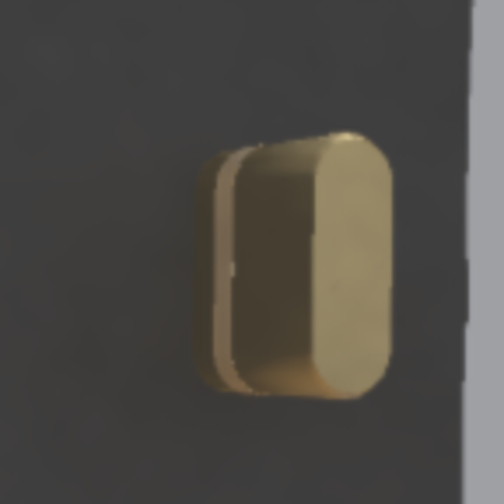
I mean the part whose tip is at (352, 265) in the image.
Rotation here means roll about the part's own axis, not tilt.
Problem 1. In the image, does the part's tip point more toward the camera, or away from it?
toward
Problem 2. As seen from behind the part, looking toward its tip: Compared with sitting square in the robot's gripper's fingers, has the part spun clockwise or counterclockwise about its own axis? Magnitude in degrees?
clockwise, 4 deg
